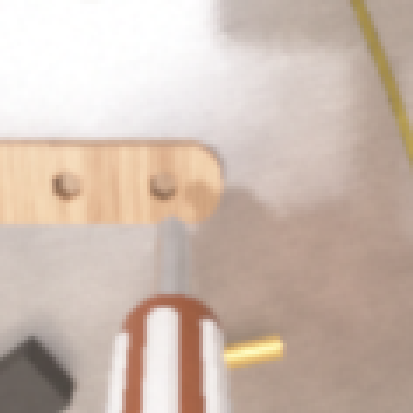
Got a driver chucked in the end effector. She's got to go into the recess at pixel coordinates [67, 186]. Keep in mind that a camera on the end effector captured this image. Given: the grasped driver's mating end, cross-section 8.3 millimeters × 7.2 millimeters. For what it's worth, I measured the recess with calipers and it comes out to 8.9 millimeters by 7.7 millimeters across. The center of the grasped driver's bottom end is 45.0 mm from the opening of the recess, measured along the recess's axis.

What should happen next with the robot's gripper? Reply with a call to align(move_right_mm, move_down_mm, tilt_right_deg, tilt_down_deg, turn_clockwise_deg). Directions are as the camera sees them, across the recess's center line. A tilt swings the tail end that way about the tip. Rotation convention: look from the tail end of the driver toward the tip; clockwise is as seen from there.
align(-30.0, 0.7, 0, -8, 2)
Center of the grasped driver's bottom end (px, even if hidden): (172, 229)
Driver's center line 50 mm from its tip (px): (171, 343)
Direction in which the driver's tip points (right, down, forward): [-0.02, -0.54, 0.84]
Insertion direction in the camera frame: [-0.03, -0.41, 0.91]
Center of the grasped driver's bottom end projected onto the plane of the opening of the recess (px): (172, 183)
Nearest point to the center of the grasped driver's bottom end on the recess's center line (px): (46, 233)
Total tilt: 8°
